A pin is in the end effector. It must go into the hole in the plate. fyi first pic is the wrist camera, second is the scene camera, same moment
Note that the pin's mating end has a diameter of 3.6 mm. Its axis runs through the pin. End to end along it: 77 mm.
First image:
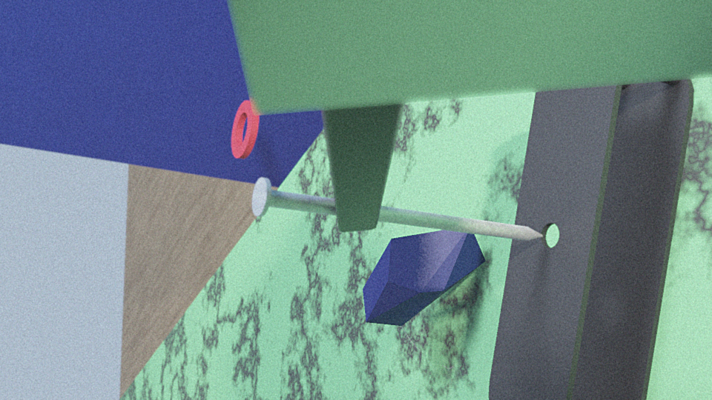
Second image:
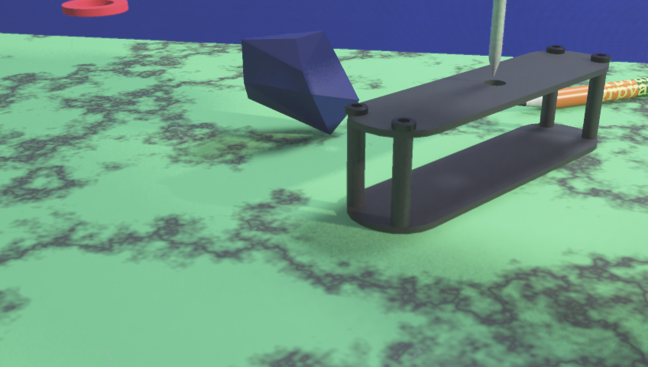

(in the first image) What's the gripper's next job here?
It's lined up and straight, so push it straight in.
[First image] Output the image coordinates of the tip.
(542, 235)
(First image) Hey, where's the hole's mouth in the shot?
(549, 235)
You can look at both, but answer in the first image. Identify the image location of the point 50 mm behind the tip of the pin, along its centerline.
(373, 212)
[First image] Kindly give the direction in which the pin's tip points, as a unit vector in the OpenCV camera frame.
[0.87, 0.13, 0.48]
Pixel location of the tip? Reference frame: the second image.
(493, 76)
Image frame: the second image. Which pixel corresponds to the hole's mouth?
(495, 82)
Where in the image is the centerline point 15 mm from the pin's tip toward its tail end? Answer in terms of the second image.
(497, 25)
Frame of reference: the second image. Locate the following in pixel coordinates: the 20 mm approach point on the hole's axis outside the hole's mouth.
(501, 14)
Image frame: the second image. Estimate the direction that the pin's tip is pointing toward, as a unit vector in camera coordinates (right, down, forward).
[0.01, 0.91, 0.41]
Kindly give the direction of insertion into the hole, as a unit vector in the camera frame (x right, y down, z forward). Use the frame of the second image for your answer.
[0.01, 0.92, 0.40]
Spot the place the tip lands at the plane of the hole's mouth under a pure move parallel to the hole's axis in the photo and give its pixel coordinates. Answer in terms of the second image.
(492, 82)
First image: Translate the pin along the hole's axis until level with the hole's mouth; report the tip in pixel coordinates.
(547, 236)
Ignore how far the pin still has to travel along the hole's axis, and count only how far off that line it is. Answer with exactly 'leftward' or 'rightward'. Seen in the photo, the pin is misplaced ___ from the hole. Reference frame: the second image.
leftward
